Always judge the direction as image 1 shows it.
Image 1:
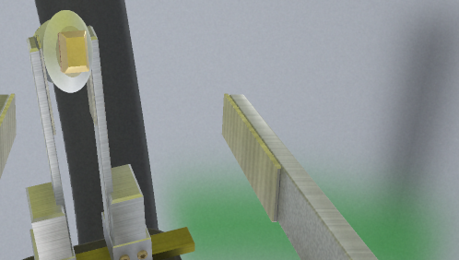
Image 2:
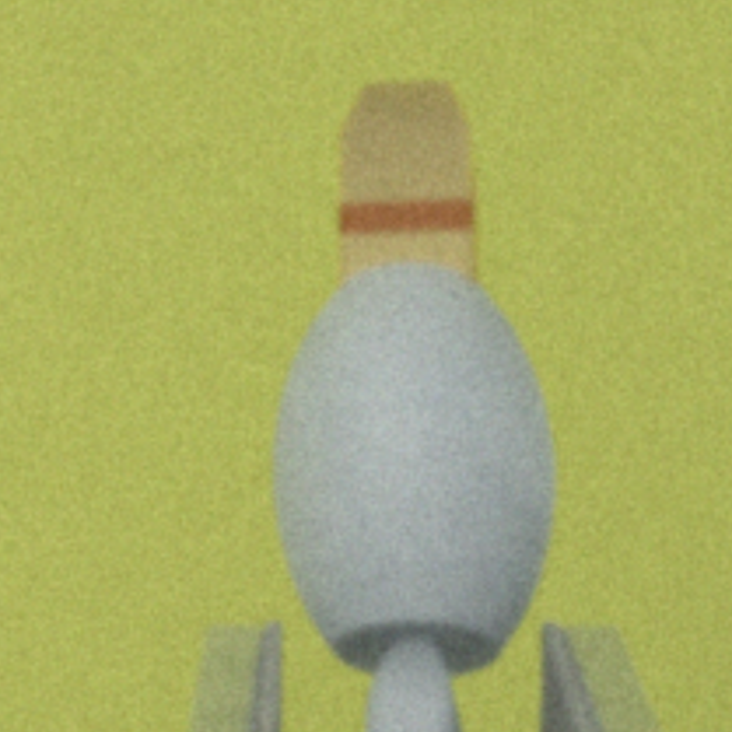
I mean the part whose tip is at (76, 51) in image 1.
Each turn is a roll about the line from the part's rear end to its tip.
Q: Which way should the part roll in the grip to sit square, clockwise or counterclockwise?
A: Counterclockwise
